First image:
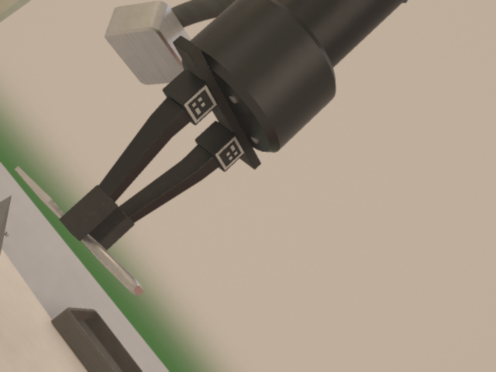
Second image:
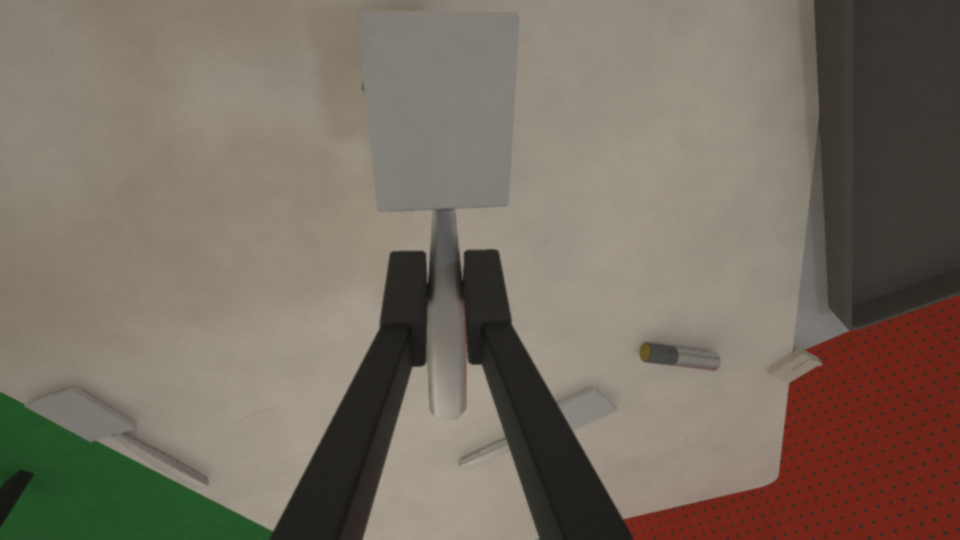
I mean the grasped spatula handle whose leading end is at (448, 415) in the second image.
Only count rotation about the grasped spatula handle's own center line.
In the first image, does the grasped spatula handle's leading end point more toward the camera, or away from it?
toward

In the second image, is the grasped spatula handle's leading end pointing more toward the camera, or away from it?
away

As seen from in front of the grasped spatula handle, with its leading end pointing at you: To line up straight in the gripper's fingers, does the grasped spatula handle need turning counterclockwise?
yes

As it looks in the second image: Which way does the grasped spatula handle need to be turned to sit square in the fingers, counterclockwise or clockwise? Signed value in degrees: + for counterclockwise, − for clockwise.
-5
